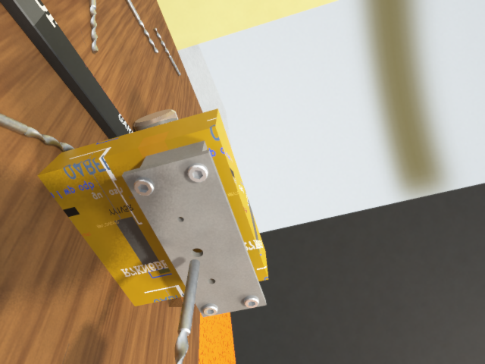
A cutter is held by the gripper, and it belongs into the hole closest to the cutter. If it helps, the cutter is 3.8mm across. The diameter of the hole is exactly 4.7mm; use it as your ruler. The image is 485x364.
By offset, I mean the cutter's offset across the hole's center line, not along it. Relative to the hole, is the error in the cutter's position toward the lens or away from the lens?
Toward the lens
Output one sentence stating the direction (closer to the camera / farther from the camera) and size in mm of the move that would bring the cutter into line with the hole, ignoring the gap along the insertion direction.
Move it 2.1 mm farther from the camera.
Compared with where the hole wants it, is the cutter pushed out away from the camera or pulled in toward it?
Pulled in
